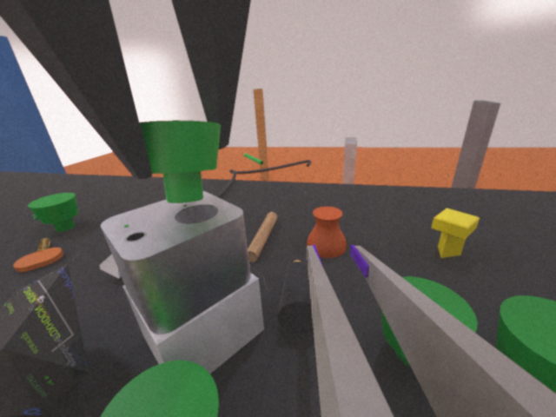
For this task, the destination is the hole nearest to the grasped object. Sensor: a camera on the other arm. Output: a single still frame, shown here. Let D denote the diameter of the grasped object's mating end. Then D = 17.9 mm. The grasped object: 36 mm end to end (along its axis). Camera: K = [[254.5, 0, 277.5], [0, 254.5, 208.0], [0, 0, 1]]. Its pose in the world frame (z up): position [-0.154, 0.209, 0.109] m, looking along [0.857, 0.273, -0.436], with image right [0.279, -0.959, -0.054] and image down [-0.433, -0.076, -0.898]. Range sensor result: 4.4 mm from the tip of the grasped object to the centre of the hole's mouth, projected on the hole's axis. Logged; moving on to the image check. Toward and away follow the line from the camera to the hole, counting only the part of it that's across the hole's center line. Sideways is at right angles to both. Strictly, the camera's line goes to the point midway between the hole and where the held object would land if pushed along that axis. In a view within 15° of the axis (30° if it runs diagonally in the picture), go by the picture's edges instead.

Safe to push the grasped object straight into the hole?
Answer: No. Tilt the grasped object's top 6° left and 13° closer to the camera, pivoting on its tip. Move the grasped object 3.9 mm right and 9.1 mm closer to the camera. Then guide it straight in.
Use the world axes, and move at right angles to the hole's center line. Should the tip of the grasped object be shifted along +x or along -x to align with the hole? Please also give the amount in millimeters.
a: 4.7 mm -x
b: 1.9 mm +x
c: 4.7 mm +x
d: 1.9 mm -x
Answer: a
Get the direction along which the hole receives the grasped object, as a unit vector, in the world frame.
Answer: [0.00, 0.00, -1.00]
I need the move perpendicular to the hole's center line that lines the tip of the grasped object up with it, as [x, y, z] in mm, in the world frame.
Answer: [-4.7, -8.7, 0.0]
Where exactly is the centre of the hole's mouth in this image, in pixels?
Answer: (197, 213)
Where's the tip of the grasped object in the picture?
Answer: (185, 200)
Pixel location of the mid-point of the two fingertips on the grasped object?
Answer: (187, 161)
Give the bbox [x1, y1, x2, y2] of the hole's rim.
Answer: [175, 204, 217, 223]
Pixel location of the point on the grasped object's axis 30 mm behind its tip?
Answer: (178, 139)
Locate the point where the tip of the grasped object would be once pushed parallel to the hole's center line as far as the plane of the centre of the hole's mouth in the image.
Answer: (187, 208)
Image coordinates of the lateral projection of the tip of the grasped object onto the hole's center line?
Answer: (195, 205)
